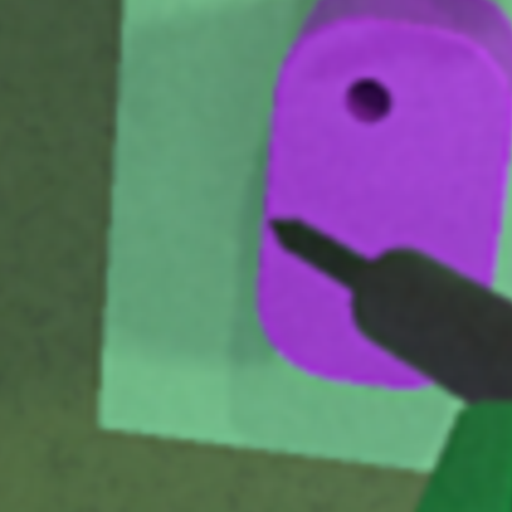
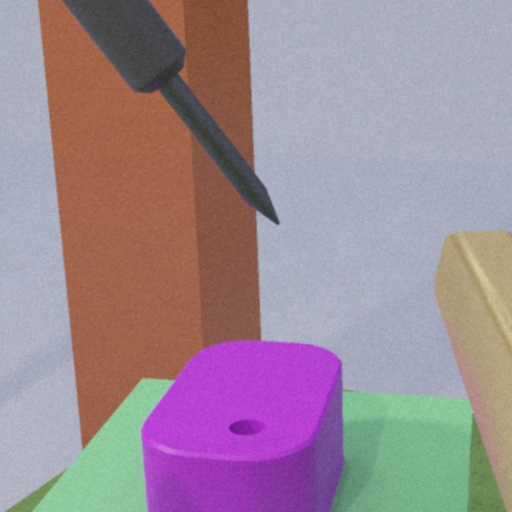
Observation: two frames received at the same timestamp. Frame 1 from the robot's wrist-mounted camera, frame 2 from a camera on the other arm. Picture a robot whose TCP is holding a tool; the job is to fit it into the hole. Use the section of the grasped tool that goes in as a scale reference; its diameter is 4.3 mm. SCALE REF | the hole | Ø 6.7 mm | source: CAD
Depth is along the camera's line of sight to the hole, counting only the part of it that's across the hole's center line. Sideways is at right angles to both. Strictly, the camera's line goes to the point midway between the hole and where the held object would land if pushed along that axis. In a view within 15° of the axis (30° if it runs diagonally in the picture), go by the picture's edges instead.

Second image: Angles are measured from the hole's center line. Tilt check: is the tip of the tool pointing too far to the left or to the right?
right
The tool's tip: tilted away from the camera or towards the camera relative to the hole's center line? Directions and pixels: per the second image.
Away
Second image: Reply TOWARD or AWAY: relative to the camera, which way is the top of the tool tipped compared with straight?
TOWARD
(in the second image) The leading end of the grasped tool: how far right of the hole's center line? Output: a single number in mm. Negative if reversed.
7.1
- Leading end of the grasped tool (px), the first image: (269, 220)
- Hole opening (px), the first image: (368, 100)
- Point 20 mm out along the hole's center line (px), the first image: (347, 152)
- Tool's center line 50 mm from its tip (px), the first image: (473, 342)
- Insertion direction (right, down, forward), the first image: [0.00, -0.37, 0.93]
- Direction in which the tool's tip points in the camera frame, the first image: [-0.56, -0.23, 0.80]
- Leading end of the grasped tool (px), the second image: (278, 224)
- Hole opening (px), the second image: (246, 427)
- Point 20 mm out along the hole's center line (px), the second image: (242, 325)
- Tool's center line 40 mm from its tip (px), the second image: (135, 38)
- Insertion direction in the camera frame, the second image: [0.06, 0.96, 0.29]
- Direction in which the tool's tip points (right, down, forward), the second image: [0.61, 0.75, 0.24]
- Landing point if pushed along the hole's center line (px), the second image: (285, 423)
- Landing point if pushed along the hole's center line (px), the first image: (318, 113)
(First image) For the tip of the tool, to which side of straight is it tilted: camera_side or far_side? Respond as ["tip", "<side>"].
["tip", "far_side"]
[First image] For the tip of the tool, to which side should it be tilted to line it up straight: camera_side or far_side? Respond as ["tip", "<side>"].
["tip", "camera_side"]
